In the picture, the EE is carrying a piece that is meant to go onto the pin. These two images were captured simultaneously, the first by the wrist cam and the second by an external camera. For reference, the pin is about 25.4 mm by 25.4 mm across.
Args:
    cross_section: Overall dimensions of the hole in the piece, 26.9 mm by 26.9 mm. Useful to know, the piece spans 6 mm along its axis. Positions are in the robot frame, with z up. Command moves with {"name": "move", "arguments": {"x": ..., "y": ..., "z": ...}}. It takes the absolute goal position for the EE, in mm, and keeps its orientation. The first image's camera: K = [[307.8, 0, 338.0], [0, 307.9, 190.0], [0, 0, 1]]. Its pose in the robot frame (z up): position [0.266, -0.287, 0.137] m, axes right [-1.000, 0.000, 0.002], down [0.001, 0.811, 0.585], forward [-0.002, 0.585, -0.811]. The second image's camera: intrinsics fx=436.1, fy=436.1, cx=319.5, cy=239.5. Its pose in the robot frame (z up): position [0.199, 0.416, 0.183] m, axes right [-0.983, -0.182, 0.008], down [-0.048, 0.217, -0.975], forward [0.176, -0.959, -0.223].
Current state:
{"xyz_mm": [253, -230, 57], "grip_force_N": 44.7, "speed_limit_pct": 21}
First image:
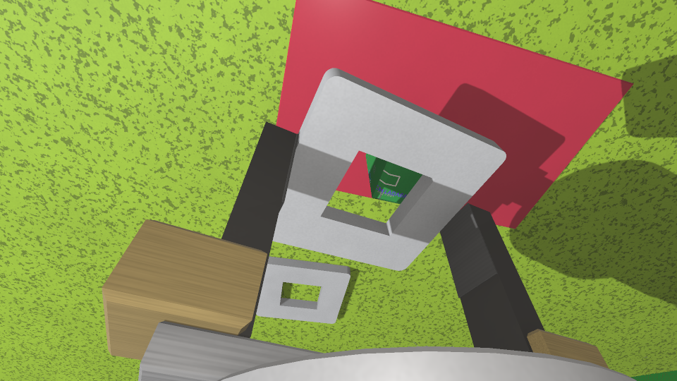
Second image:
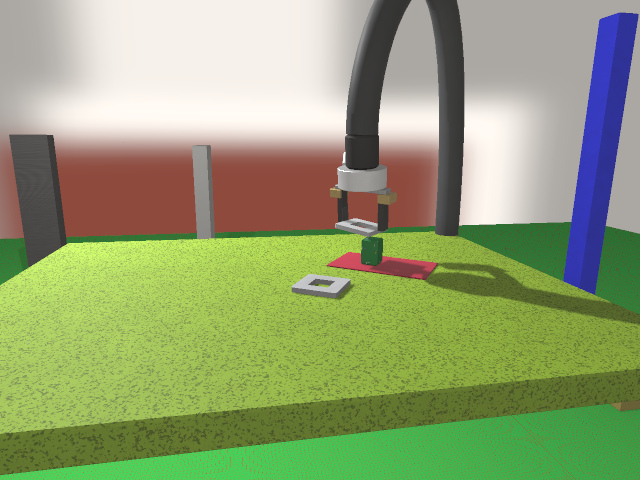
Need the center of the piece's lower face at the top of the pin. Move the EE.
{"name": "move", "arguments": {"x": 235, "y": -223, "z": 45}}
